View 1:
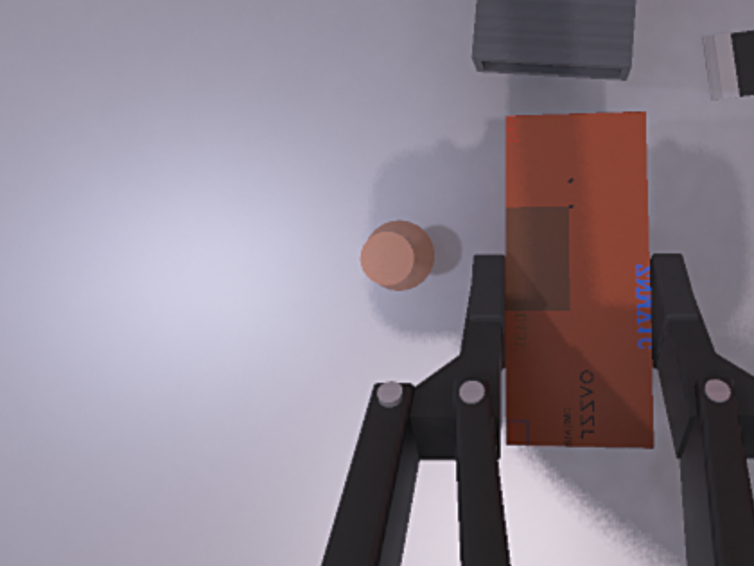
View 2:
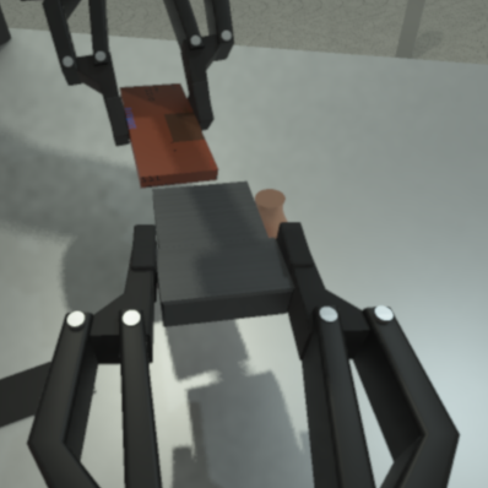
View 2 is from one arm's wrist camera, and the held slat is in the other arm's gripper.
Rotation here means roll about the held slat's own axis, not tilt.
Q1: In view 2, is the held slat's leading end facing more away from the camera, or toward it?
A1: toward

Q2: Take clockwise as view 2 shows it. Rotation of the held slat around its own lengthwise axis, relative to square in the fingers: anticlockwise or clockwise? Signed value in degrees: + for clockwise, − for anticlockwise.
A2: 6.5

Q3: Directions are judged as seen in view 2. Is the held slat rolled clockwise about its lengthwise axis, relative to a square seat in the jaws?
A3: yes
